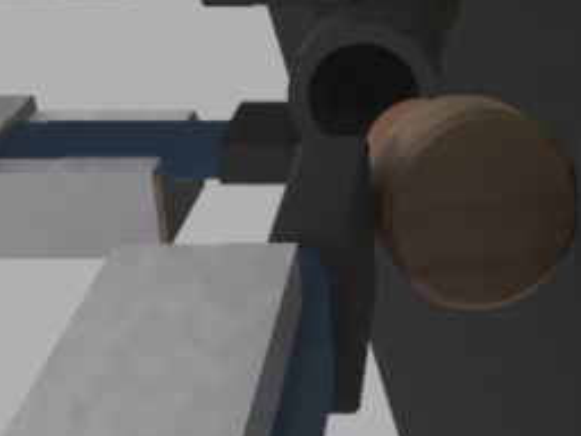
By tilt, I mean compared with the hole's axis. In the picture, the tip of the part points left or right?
left
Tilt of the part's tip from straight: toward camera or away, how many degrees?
Away, 13°
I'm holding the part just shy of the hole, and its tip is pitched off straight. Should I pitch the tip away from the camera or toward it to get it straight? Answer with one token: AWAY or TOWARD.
TOWARD
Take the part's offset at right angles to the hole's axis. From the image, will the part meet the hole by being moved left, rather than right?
Yes
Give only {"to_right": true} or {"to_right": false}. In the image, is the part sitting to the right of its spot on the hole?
{"to_right": true}
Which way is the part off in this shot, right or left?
It's off to the right.
